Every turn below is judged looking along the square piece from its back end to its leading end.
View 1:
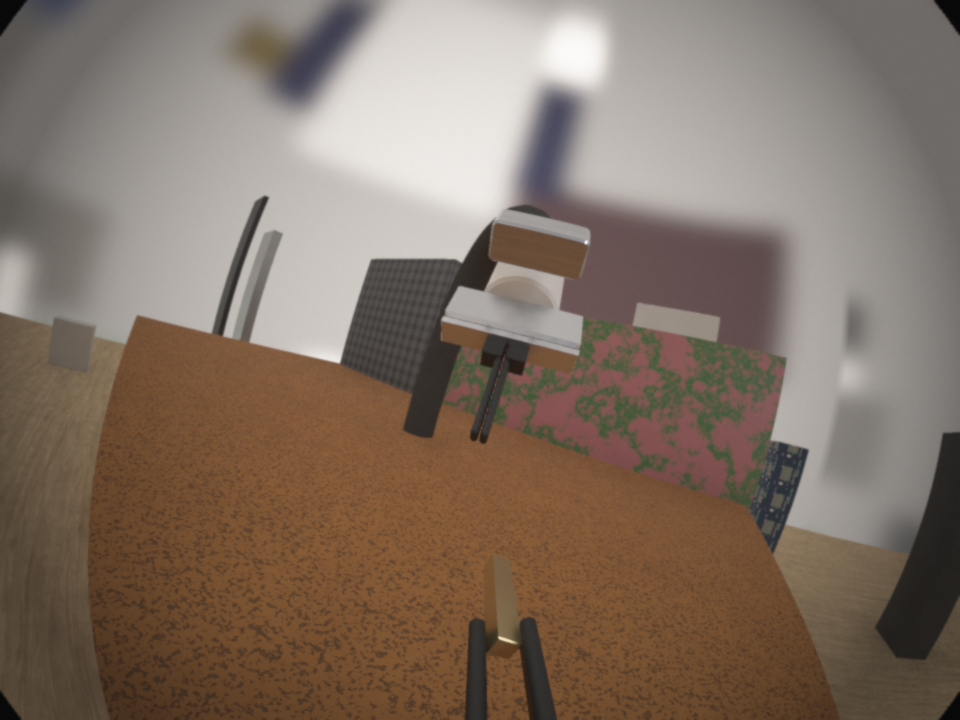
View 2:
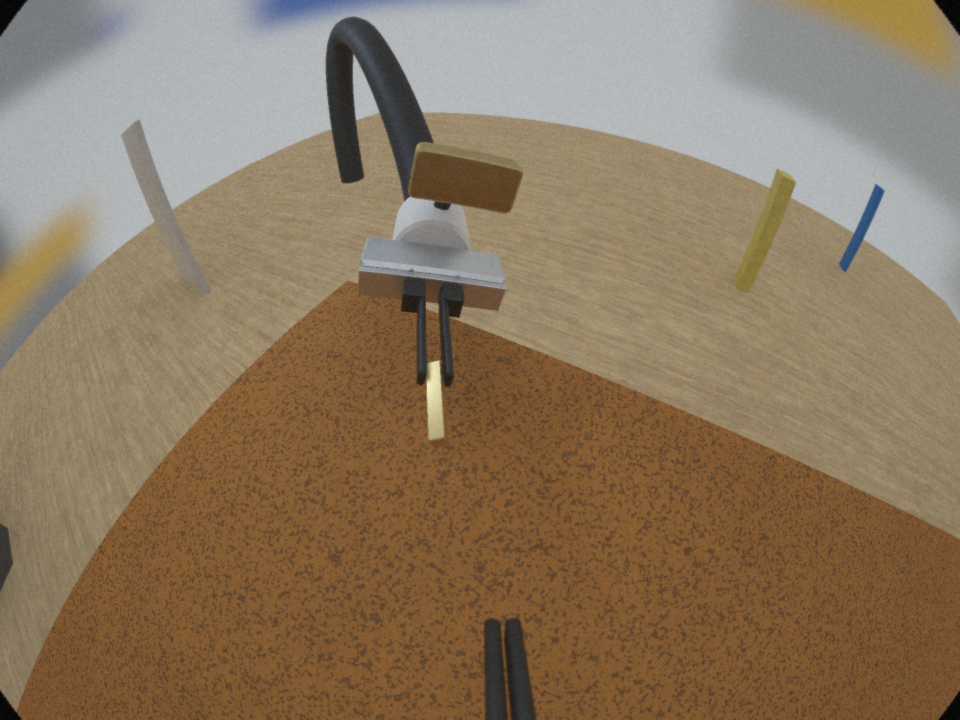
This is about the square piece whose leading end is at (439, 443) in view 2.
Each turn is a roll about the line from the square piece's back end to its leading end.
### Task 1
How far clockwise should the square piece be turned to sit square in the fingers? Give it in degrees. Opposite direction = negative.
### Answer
-28

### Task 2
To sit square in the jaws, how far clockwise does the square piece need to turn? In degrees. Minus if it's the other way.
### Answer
-28
